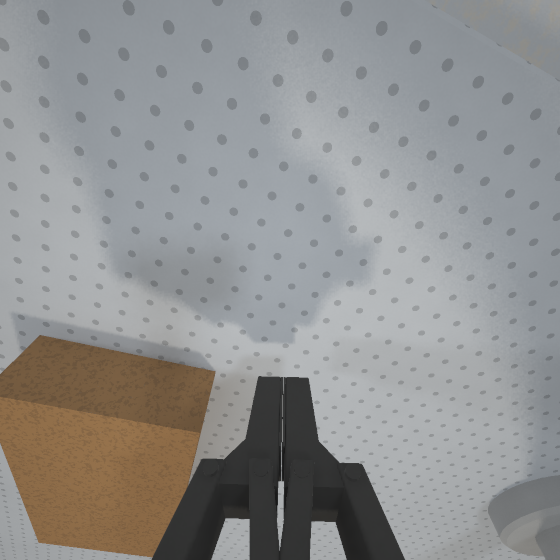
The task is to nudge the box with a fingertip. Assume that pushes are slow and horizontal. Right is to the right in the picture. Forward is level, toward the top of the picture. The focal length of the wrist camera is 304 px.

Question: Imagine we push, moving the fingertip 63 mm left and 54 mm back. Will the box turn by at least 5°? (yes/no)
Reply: yes

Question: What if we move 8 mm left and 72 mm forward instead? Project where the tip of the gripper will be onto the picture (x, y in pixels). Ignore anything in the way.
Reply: (256, 240)

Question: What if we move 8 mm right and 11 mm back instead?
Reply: (300, 411)

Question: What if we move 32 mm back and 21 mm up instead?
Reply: (281, 488)

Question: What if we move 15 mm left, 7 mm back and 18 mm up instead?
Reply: (243, 446)

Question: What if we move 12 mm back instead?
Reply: (282, 413)

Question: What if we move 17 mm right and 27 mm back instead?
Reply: (318, 433)
